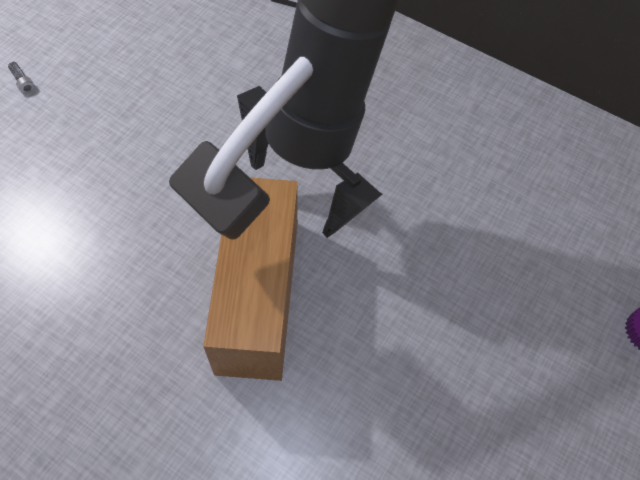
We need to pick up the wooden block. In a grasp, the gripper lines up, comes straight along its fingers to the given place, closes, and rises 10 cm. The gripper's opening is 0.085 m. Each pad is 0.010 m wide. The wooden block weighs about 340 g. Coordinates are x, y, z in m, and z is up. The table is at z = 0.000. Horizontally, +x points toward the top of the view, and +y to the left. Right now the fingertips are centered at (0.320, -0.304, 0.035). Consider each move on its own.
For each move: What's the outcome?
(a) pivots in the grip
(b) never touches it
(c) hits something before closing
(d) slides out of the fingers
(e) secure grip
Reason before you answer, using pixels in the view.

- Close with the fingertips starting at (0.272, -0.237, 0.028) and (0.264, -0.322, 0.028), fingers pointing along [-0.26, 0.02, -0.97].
Open fingertips: (212, 250) and (312, 260)
Their height above the table: 0.028 m
Way in: clear.
The fingers overlap it by 0.046 m from their tips.
Width at the pads: 0.054 m
Once gripped, the pads press on it head-on.
Weight: about 340 g
Center of mass: (256, 277)
The pads can hold that.
Answer: e

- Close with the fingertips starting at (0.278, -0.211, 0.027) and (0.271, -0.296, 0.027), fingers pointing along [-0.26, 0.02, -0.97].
Open fingertips: (181, 243) and (281, 253)
Their height above the table: 0.027 m
Way in: a finger hits the wooden block at (286, 210).
Answer: c

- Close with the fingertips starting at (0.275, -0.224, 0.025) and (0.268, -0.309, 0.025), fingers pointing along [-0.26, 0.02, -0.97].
Open fingertips: (197, 248) and (296, 257)
Their height above the table: 0.025 m
Way in: clear.
The fingers overlap it by 0.049 m from their tips.
Width at the pads: 0.055 m
Once gripped, the pads press on it about 5° from head-on.
Weight: about 340 g
Center of mass: (256, 277)
The pads can hold that.
Answer: e

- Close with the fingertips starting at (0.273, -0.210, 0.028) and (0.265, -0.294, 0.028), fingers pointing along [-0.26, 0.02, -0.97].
Open fingertips: (179, 248) and (279, 258)
Their height above the table: 0.028 m
Way in: a finger hits the wooden block at (283, 216).
Answer: c

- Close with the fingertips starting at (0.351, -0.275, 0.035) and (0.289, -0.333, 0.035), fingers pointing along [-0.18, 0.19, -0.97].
Open fingertips: (259, 168) and (325, 230)
Their height above the table: 0.035 m
Way in: clear.
The fingers overlap it by 0.018 m from their tips.
They meet a corner or a slope.
That's too steep for friction to hold.
Answer: d

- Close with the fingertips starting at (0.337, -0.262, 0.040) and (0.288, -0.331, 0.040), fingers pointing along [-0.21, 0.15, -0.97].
Open fingertips: (244, 177) and (323, 228)
Their height above the table: 0.040 m
Way in: clear.
The fingers overlap it by 0.032 m from their tips.
They meet a corner or a slope.
That's too steep for friction to hold.
Answer: d
